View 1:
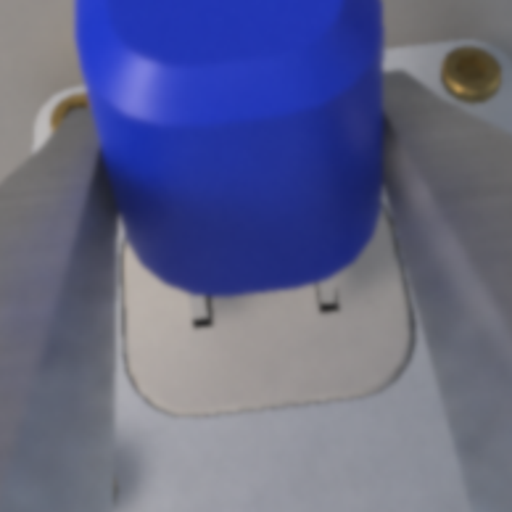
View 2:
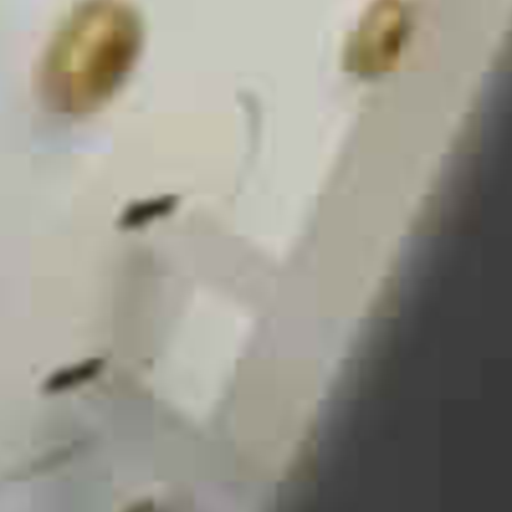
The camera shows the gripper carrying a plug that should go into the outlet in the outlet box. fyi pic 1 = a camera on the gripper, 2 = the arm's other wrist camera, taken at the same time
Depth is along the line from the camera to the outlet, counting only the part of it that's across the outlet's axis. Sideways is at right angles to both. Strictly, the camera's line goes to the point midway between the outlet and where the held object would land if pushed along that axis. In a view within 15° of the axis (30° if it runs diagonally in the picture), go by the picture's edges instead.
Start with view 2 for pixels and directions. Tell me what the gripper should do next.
It's lined up and straight, so guide it straight in.
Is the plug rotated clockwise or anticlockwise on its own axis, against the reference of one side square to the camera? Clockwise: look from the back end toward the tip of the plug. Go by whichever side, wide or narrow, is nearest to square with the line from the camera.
anticlockwise
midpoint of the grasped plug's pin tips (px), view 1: [260, 281]
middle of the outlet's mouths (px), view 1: [262, 286]
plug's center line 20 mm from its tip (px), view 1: [247, 173]
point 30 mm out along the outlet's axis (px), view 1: [241, 115]
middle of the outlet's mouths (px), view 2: [111, 295]
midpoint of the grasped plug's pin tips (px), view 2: [126, 305]
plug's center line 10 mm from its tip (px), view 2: [251, 390]
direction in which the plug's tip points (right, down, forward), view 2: [-0.81, -0.45, 0.37]
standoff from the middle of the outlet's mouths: 1.3 mm
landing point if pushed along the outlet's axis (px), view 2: [110, 294]
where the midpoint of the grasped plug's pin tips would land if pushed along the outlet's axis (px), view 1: [261, 288]
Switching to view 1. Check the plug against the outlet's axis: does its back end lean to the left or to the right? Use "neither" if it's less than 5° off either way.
neither
